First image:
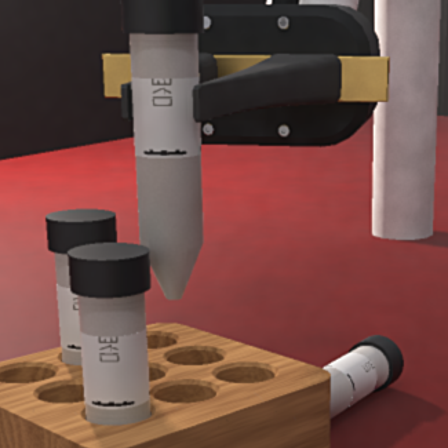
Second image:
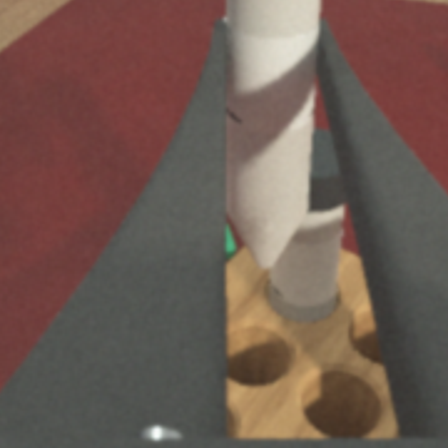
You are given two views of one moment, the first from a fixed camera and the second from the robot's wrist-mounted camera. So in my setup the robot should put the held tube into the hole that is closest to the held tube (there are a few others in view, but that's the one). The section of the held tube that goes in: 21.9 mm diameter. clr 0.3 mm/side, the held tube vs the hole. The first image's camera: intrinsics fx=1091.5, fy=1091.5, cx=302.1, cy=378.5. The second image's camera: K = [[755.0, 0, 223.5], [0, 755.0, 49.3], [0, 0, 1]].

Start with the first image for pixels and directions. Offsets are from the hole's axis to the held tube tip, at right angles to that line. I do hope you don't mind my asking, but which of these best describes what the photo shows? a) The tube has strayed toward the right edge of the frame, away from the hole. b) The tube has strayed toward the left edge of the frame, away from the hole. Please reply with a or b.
b
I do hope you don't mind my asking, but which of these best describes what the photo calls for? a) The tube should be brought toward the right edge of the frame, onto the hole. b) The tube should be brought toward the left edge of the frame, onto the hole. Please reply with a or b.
a
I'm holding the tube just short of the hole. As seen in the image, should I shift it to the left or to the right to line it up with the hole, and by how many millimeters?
To the right, 3 mm
